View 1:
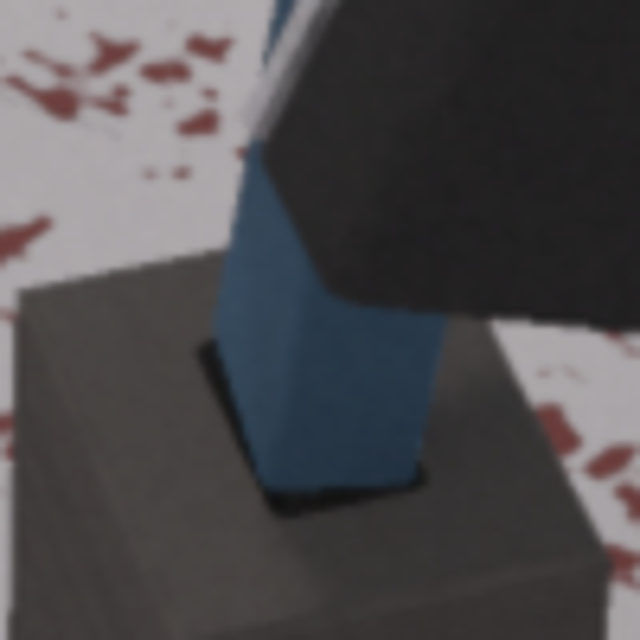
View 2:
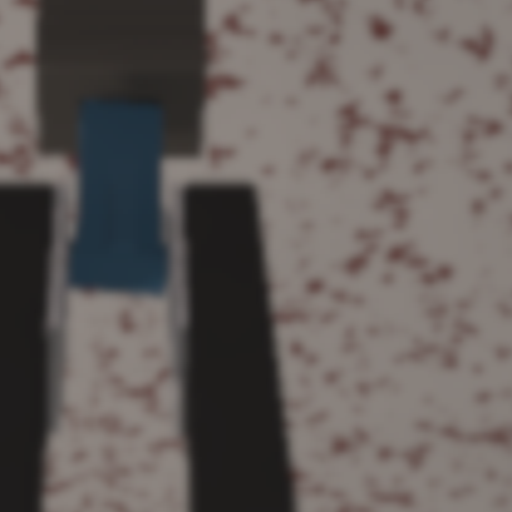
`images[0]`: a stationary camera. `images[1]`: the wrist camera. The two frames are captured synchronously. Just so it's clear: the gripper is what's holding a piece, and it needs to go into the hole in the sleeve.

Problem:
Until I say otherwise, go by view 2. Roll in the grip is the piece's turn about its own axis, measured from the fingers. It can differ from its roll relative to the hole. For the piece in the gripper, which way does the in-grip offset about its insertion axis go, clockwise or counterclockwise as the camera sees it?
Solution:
clockwise
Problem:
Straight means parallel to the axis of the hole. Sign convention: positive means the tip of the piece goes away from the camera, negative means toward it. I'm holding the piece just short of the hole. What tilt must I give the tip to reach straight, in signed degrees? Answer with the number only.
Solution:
-6.6
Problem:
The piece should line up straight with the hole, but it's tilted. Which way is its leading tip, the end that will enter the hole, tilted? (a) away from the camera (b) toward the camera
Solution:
a
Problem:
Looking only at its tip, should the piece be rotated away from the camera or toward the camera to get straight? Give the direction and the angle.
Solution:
Toward the camera, 6.6°
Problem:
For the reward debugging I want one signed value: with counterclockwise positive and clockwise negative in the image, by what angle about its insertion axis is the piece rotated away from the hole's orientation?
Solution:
-6.5°
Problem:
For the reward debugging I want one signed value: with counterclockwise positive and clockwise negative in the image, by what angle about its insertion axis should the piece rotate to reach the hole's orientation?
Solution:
6.5°
